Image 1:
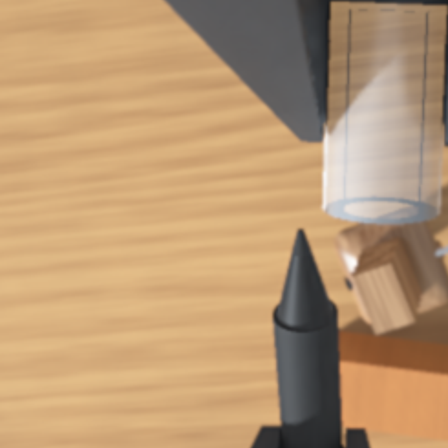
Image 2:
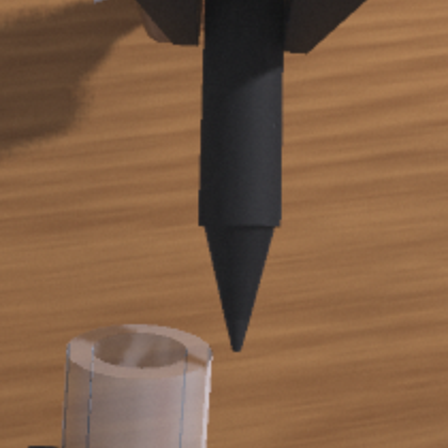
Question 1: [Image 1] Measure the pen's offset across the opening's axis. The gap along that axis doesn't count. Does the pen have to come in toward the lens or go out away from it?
out

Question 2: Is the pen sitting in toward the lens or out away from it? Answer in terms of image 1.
in

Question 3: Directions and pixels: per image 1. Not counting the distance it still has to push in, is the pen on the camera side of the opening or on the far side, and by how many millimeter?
On the camera side, 4.2 mm.

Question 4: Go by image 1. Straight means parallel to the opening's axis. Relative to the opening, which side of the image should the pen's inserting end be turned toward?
Right

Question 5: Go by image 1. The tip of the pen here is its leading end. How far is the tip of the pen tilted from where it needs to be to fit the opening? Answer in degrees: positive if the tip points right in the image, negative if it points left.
-3.3°

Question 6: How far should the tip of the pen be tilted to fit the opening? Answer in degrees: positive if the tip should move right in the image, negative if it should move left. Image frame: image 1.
+3.3°

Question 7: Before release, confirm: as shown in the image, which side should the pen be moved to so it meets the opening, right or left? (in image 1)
Right

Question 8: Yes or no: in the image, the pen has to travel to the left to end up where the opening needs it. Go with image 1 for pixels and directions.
No

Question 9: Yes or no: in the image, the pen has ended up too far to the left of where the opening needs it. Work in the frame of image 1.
Yes

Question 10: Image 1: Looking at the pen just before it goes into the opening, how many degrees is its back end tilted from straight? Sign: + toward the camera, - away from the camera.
-16.0°
